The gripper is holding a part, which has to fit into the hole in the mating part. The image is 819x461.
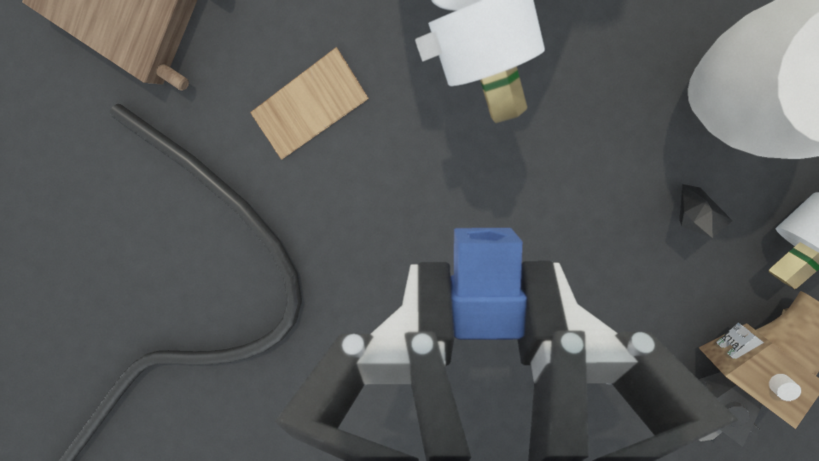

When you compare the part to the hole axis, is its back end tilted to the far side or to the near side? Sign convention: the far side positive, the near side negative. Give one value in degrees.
-13
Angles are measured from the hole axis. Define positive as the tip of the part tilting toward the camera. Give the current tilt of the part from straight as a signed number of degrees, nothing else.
-13
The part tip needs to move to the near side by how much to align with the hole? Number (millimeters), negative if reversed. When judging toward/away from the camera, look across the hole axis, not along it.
8.5
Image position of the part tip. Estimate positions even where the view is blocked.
(508, 115)
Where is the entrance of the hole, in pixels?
(486, 235)
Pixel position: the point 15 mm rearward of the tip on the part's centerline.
(491, 54)
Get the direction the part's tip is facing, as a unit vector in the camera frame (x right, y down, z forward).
[0.35, 0.85, 0.38]
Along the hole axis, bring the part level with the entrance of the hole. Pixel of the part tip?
(504, 227)
